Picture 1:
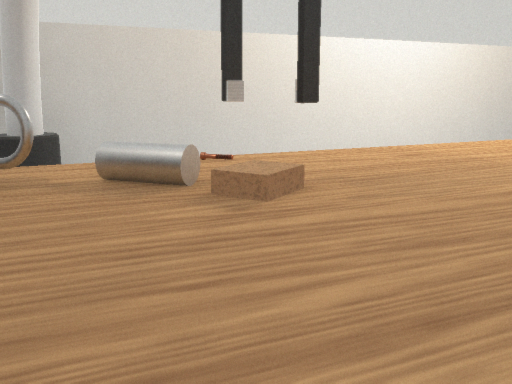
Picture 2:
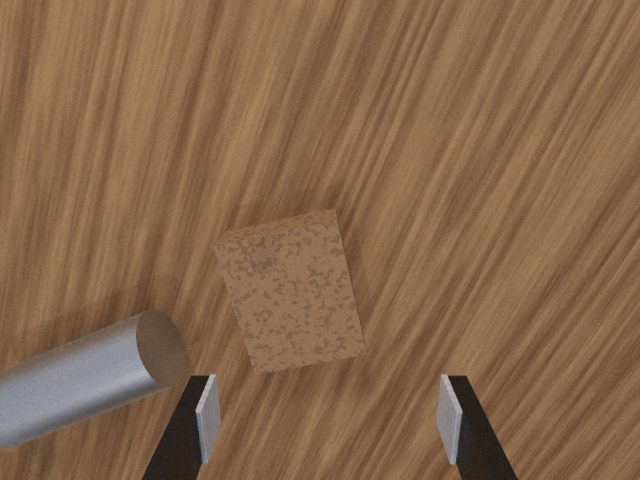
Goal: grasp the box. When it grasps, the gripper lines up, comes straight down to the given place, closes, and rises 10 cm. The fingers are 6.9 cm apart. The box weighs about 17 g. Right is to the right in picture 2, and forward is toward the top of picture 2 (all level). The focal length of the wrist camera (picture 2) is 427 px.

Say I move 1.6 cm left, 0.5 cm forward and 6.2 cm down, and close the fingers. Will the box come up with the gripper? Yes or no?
Yes

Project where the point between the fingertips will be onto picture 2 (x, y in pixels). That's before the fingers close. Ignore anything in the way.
[291, 295]

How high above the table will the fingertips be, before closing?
1.1 cm

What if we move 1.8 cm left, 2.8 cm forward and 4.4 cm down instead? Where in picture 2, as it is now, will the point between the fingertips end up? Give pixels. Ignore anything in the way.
[283, 264]

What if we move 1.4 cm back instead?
[327, 433]

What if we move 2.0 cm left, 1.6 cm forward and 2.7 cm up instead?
[248, 418]

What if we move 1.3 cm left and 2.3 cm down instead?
[293, 355]

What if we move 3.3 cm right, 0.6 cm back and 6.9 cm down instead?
[397, 310]

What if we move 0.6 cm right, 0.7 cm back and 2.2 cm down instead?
[345, 372]

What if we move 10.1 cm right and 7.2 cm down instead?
[541, 297]

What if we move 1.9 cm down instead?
[328, 363]
